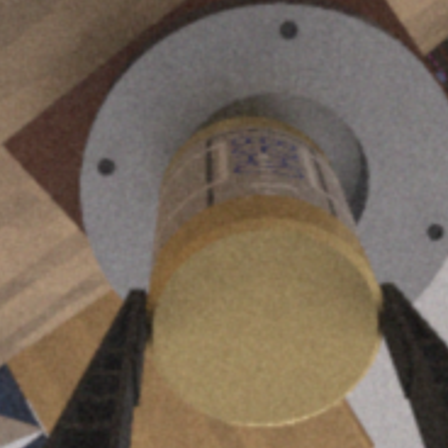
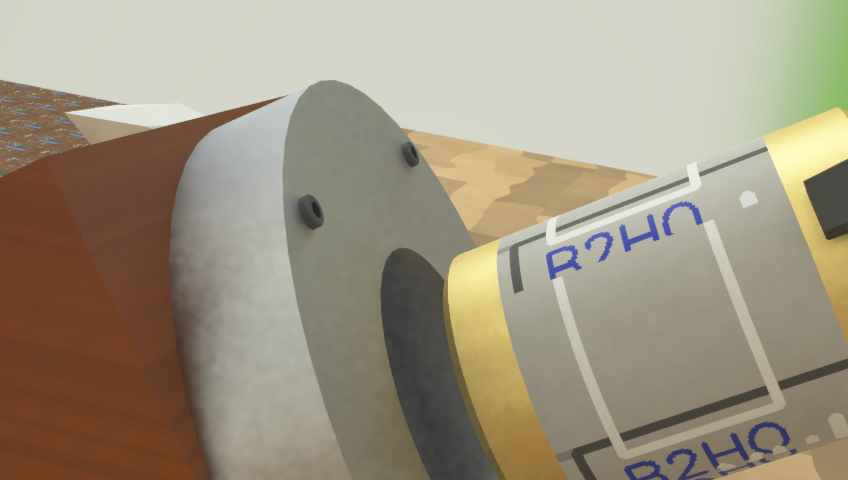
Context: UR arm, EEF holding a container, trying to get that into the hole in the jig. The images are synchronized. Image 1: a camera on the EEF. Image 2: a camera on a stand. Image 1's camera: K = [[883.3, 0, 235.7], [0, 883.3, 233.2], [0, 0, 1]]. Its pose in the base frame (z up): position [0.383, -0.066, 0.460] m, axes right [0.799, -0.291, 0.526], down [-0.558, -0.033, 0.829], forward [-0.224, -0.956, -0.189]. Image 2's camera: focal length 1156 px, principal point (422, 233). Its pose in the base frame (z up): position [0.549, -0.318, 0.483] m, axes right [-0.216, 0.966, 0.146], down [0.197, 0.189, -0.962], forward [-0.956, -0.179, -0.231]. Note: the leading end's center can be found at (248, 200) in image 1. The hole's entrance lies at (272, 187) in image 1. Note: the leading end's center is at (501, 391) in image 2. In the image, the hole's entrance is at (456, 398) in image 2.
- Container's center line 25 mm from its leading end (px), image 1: (253, 233)
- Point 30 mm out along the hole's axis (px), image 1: (280, 224)
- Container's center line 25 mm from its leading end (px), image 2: (617, 350)
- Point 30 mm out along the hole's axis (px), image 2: (598, 348)
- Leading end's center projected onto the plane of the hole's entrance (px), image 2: (470, 401)
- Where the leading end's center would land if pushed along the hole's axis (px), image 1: (247, 192)
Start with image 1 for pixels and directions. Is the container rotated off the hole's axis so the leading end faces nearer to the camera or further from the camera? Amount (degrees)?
0°
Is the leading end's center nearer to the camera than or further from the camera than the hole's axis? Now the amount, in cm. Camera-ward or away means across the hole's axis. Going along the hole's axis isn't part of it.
0.0 cm
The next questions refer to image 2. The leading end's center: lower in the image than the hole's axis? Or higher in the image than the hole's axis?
Lower
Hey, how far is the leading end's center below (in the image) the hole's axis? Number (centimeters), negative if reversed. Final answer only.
0.1
